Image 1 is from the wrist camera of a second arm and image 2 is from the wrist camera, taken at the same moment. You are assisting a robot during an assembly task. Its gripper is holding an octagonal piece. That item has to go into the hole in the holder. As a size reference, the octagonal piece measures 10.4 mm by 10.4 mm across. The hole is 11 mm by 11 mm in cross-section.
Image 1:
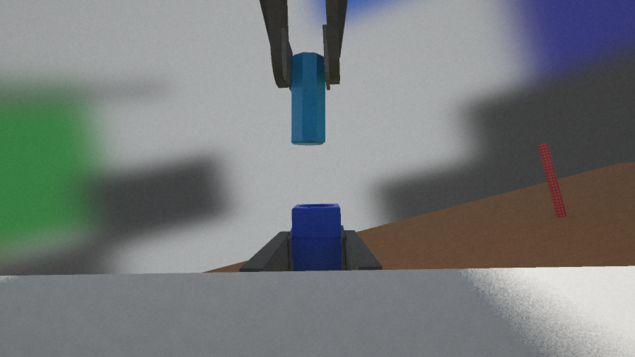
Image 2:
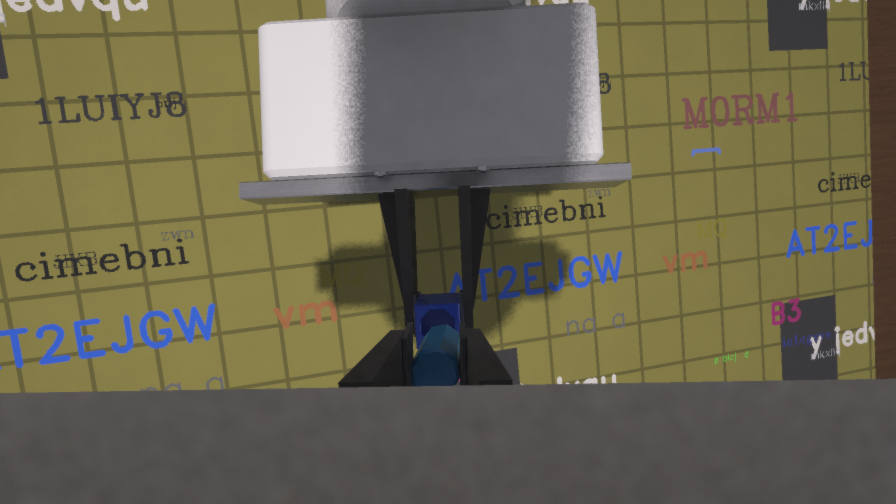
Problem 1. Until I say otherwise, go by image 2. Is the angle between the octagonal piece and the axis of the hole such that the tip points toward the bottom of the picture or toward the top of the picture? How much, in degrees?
1.2 degrees down

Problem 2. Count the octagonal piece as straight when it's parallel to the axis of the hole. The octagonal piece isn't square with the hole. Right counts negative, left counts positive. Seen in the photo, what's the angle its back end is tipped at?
1.6°

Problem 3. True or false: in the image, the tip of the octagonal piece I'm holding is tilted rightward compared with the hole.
True
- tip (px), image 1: [307, 144]
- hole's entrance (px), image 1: [316, 205]
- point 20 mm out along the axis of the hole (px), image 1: [315, 142]
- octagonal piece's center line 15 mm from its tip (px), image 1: [308, 96]
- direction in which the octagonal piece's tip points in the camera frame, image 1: [0.00, 1.00, 0.02]
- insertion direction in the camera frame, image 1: [0.02, 1.00, 0.00]
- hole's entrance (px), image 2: [437, 326]
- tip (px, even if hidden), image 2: [442, 343]
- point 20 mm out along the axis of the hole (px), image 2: [434, 342]
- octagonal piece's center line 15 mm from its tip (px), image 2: [438, 358]
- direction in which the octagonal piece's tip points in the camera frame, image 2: [0.06, -0.04, 1.00]
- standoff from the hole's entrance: 19.4 mm
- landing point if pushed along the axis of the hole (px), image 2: [445, 327]
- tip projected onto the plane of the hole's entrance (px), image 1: [309, 205]
